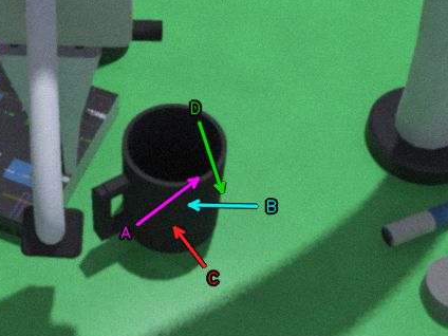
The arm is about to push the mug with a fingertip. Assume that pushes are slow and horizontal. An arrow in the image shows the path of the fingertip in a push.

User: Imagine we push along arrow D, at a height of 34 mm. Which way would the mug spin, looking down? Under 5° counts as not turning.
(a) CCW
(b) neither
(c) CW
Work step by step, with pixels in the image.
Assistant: The push goes from (199, 122) to (222, 192).
In the image, it goes mostly down.
The center of mass is at (164, 188).
The push's line passes right of the center of mass.
Pushing down, right of the center of mass, turns it clockwise.
Answer: c
